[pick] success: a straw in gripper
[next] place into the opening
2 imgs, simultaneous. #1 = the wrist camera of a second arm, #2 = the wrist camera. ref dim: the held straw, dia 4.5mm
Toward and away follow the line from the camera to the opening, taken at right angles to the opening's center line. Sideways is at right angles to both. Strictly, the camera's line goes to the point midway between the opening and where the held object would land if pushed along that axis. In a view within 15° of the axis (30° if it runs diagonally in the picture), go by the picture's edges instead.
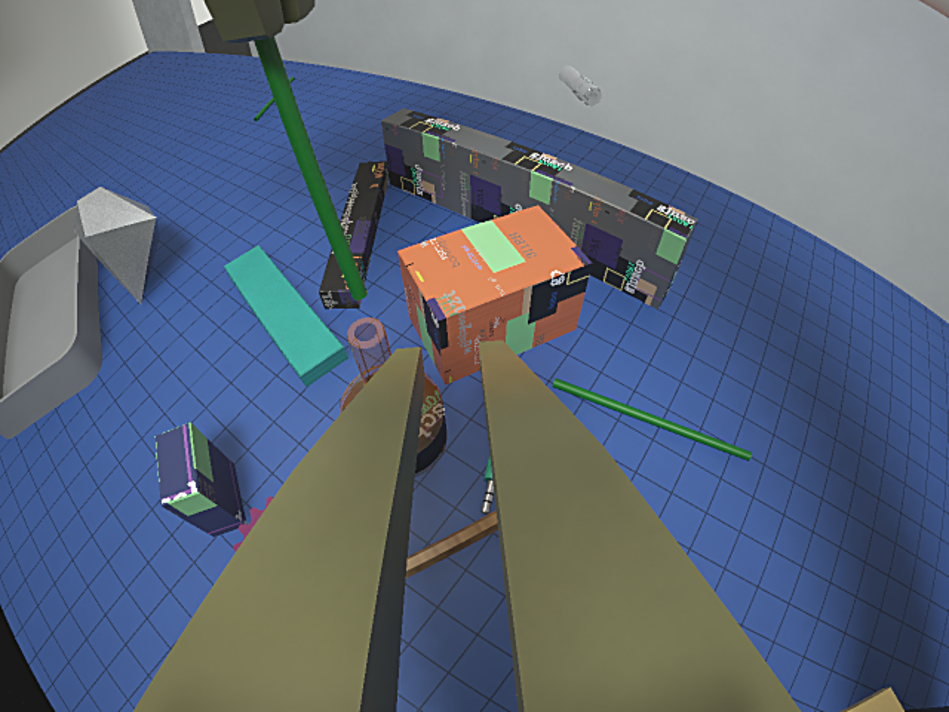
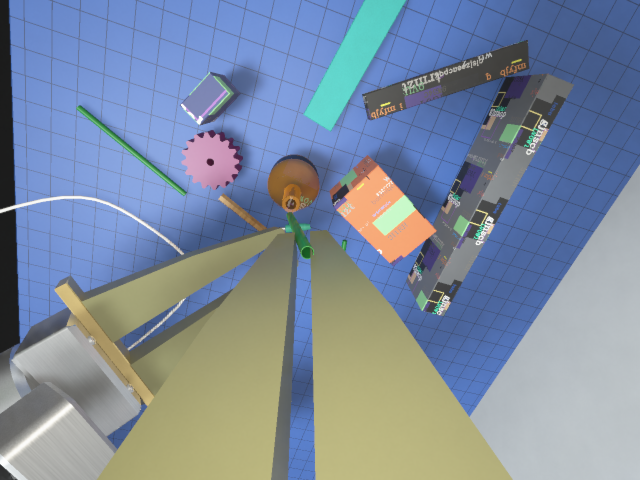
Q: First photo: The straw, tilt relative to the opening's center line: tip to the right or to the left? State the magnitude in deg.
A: Right, 5°

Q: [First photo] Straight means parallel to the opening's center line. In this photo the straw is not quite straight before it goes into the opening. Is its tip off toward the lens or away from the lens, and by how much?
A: Toward the lens, 12°

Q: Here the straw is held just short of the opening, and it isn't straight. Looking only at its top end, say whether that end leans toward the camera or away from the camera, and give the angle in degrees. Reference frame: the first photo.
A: Away from the camera, 12°

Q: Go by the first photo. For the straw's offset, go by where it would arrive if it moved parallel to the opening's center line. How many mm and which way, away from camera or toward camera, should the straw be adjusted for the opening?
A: 1.1 mm away from the camera.
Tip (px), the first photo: [360, 295]
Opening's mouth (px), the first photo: [365, 331]
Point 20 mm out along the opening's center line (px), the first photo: [352, 287]
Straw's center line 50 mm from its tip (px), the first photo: [295, 129]
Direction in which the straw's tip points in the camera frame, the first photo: [0.17, 0.69, 0.70]
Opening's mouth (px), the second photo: [290, 204]
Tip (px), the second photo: [290, 215]
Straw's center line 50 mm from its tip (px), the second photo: [296, 228]
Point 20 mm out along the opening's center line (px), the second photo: [289, 213]
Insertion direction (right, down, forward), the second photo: [-0.04, -0.39, 0.92]
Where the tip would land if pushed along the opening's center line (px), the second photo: [291, 207]
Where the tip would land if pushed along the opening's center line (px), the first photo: [371, 333]

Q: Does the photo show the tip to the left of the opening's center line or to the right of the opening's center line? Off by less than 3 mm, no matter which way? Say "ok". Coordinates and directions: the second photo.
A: ok

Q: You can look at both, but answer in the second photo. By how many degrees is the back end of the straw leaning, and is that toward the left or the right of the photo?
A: 4°, toward the right.
